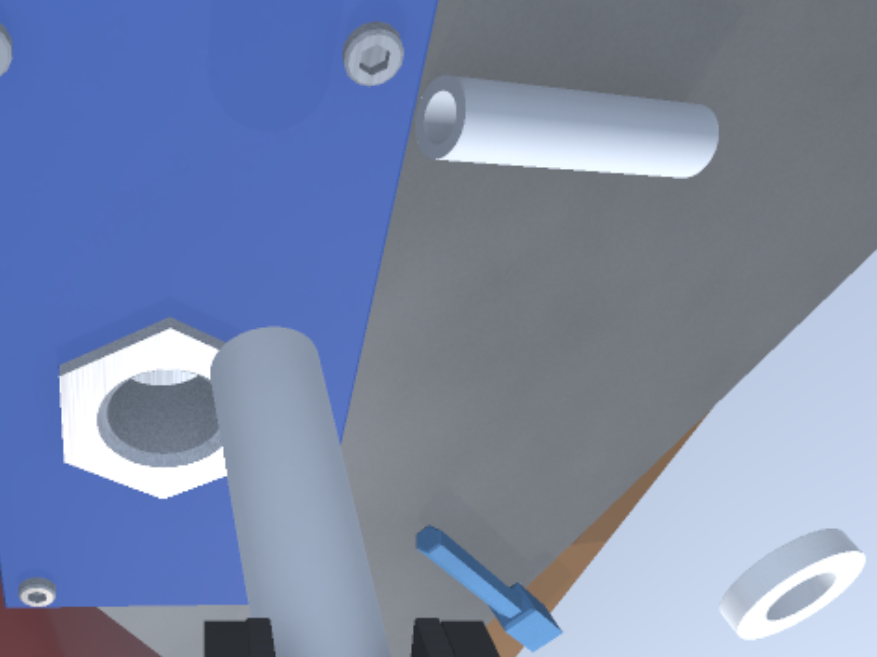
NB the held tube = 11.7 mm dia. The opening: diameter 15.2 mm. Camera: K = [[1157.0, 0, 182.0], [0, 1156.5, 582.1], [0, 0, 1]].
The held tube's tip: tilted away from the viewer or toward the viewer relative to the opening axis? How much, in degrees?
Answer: toward, 3.6 deg

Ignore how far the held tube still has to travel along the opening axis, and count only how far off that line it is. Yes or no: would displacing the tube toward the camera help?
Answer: No

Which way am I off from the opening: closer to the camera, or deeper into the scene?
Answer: Closer to the camera.
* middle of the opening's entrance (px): (166, 420)
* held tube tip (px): (264, 366)
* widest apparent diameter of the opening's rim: 119 px
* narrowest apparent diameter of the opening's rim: 83 px
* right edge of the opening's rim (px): (225, 415)
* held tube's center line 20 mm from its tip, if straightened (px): (282, 510)
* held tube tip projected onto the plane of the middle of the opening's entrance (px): (254, 286)
